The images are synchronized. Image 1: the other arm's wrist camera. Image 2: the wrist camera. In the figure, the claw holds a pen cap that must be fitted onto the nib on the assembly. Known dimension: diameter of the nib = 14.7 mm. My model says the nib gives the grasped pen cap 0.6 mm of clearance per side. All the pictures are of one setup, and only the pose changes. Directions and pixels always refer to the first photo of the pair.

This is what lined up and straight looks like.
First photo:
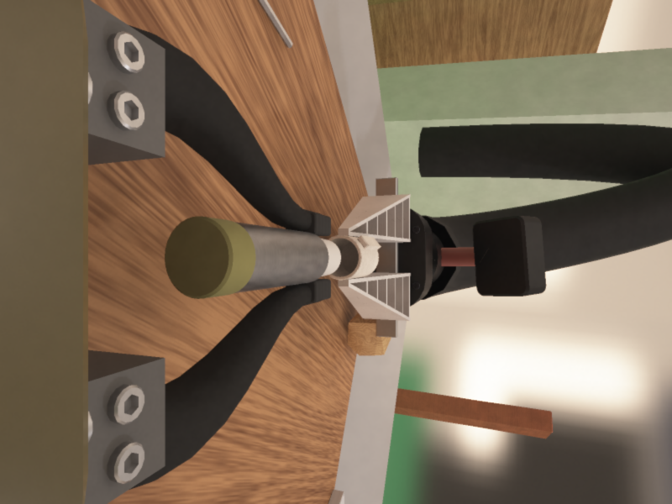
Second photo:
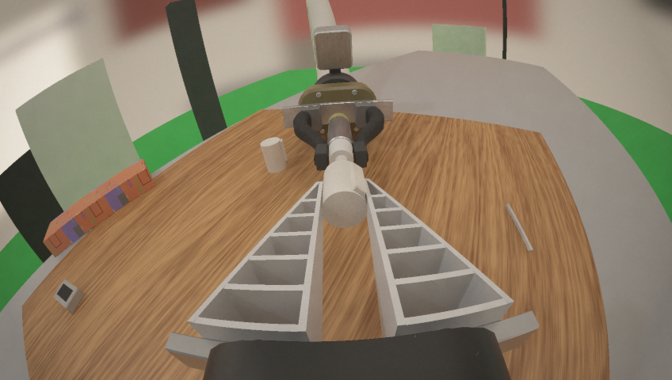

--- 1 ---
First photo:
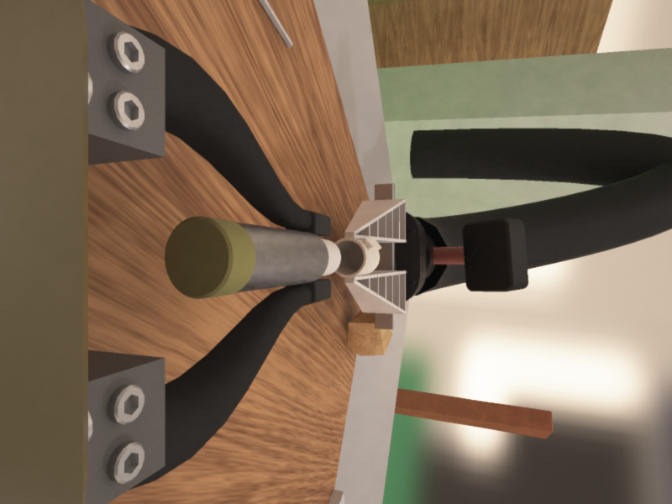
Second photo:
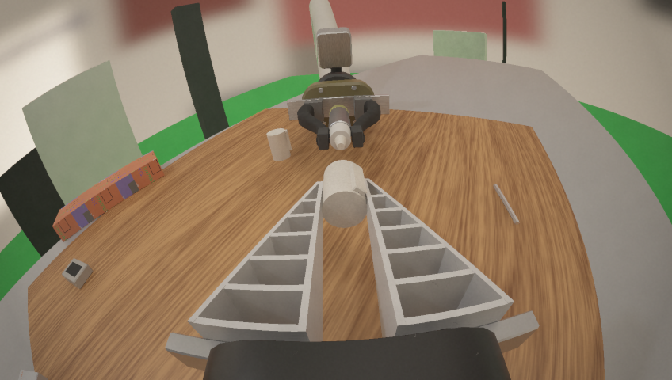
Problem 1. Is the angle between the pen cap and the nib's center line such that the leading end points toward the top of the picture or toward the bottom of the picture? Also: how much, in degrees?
0 degrees

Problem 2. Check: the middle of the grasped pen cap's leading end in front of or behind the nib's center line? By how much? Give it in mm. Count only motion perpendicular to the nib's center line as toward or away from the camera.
4.5 mm behind

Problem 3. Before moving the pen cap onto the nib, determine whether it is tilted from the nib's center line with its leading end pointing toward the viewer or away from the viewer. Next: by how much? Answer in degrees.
1 degree toward
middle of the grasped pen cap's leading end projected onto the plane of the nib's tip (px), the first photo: (323, 257)
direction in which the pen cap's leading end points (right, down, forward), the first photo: [-0.31, 0.01, -0.95]
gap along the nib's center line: 29.6 mm

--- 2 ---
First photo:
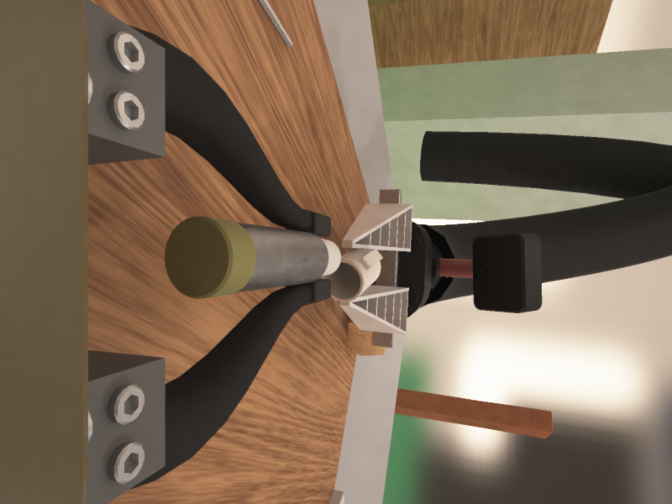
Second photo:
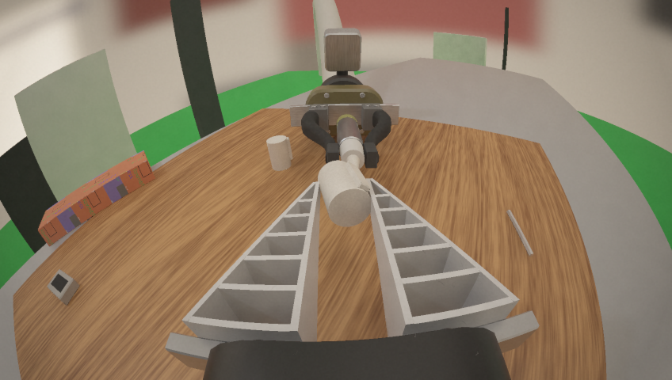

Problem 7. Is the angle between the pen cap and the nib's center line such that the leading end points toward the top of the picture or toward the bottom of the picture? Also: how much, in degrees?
12 degrees down

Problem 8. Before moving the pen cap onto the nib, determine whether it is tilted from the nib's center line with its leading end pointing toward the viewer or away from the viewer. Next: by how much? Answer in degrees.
2 degrees away
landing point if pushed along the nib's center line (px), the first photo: (335, 282)
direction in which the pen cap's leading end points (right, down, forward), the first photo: [-0.34, 0.20, -0.92]
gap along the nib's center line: 9.0 mm

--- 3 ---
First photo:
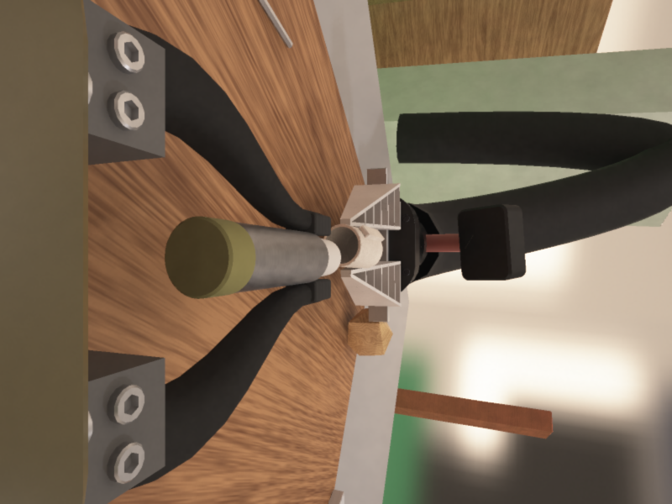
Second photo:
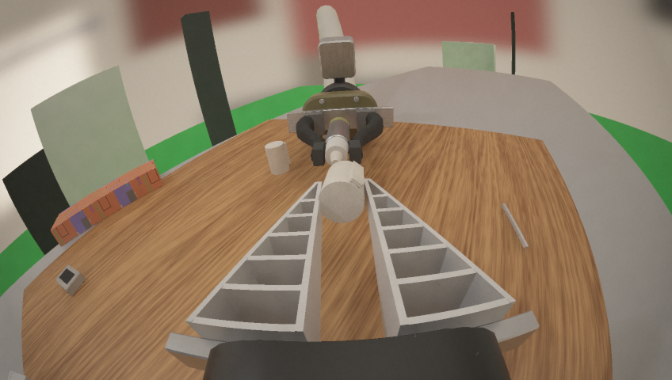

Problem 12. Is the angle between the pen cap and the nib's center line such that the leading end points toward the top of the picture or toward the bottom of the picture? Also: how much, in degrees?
3 degrees up

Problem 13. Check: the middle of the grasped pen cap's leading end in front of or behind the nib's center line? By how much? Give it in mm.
2.4 mm behind

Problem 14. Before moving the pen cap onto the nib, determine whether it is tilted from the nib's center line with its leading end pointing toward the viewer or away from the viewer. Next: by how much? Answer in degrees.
5 degrees away
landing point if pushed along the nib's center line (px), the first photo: (329, 244)
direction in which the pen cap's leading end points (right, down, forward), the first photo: [-0.42, -0.05, -0.91]
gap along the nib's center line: 14.4 mm

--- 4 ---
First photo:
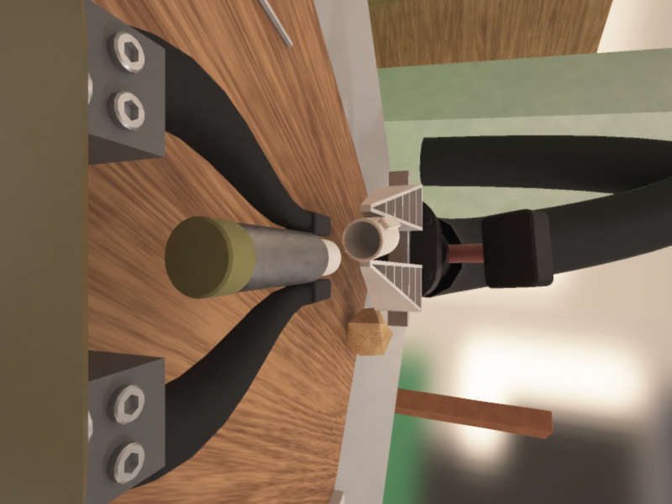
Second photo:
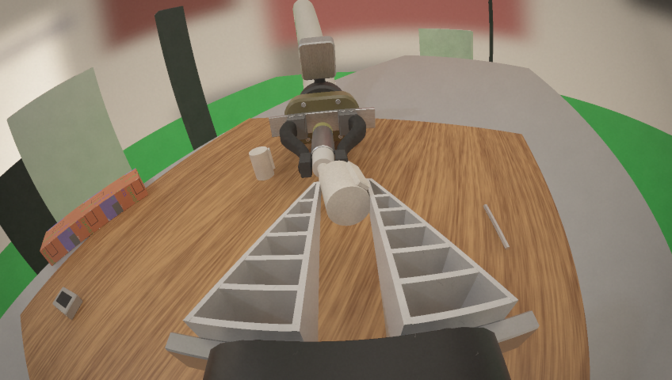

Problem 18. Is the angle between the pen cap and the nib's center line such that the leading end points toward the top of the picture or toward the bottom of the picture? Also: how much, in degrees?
7 degrees down

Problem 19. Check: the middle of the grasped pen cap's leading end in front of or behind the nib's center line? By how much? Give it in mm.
6.6 mm in front

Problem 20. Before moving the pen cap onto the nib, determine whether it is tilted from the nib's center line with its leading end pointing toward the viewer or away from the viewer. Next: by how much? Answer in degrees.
2 degrees away
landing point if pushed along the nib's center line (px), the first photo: (351, 238)
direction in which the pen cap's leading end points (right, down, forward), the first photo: [-0.37, 0.11, -0.92]
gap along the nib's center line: 14.9 mm

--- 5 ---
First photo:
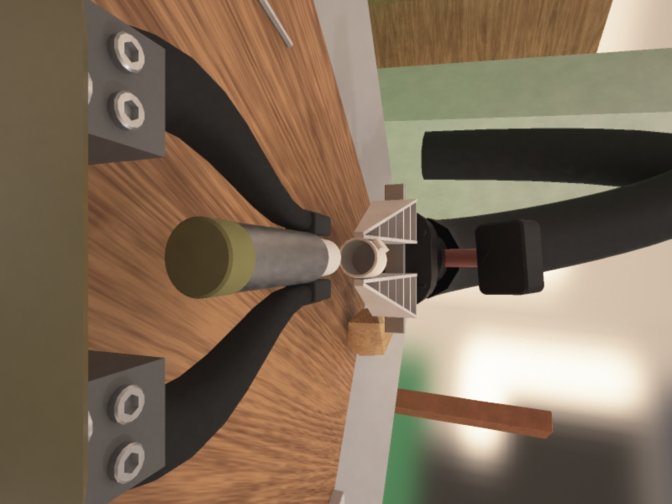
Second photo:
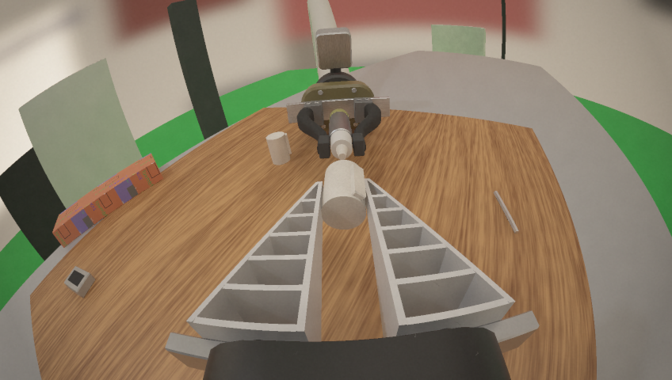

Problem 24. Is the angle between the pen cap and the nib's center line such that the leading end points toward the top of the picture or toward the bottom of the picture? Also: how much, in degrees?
3 degrees up

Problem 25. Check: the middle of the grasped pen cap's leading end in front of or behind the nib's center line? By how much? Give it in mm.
1.7 mm in front

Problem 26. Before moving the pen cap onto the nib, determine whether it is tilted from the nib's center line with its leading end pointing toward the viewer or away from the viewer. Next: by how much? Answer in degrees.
5 degrees toward
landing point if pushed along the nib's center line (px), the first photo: (338, 257)
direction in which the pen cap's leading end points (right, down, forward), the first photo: [-0.26, -0.04, -0.96]
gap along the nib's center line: 25.7 mm
